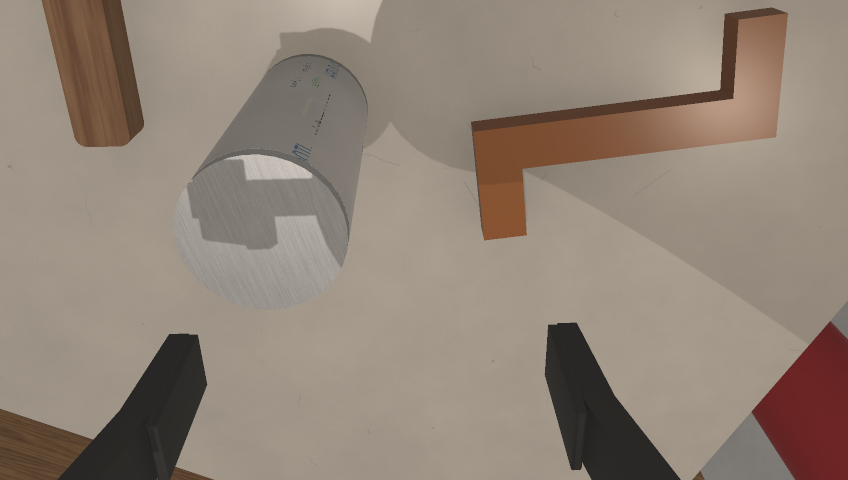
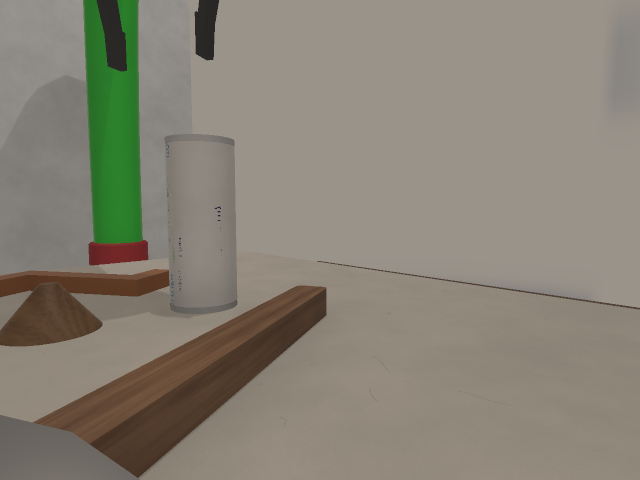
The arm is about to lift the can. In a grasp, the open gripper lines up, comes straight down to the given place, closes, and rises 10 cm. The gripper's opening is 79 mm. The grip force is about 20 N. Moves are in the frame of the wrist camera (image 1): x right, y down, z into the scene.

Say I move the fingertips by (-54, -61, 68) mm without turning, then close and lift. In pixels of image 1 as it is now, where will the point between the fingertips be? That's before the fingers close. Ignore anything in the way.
(221, 133)

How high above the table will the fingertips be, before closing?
108 mm

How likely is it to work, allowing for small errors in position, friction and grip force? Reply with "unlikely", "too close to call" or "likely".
unlikely
